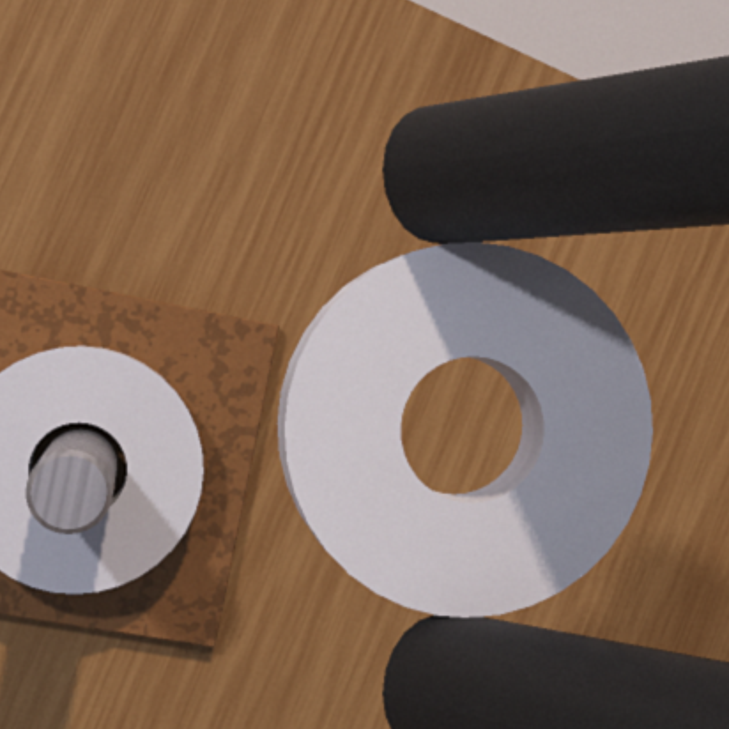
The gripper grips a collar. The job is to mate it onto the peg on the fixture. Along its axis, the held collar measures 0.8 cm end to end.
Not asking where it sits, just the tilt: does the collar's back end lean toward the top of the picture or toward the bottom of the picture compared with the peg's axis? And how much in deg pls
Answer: Up, 1 deg
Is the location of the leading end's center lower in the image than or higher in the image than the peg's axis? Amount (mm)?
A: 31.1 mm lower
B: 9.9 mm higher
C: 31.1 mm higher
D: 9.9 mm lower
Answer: B
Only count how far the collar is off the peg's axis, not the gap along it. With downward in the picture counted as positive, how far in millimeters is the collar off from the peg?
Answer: -9.9 mm
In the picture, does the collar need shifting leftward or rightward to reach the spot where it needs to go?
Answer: It needs shifting leftward.
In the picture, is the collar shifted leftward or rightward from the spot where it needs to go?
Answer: It's shifted rightward.
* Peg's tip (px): (69, 492)
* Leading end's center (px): (455, 425)
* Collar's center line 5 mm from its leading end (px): (466, 427)
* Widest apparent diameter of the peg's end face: 76 px
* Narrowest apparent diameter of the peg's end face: 72 px
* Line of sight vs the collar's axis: 11 deg
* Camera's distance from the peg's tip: 18.1 cm
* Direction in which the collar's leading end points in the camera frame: [-0.20, 0.00, 0.98]
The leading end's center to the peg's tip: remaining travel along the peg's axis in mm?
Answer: Hard to tell from nearly end-on: about 31 to 51 mm. A look from the side would settle it.
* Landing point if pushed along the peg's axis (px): (381, 400)
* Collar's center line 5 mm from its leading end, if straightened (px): (466, 428)
